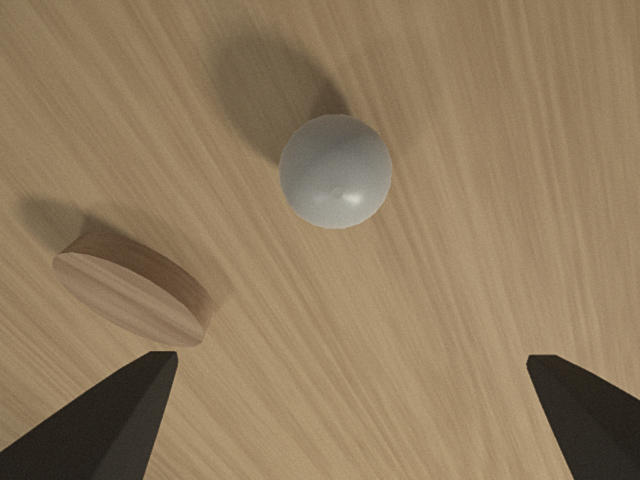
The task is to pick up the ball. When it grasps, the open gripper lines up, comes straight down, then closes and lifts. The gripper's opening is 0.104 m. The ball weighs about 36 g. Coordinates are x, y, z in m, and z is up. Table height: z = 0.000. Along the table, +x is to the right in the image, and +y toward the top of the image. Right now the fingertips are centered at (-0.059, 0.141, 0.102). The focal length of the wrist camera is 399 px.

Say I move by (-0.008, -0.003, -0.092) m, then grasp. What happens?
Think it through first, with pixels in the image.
Open fingertips: (220, 227) and (427, 229)
Their height above the table: 0.010 m
Way in: clear.
Between the pads: nothing. They close 0.007 m to the side of it.
Answer: The fingers miss it, and close on air.

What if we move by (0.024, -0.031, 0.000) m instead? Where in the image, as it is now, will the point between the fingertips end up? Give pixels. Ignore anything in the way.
(420, 426)

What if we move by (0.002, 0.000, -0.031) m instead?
(352, 295)

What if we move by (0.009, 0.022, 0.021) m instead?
(402, 352)

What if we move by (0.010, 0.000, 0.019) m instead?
(394, 411)

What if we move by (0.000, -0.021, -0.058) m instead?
(342, 298)

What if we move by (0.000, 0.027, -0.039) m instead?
(348, 219)

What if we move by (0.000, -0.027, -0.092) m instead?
(339, 268)
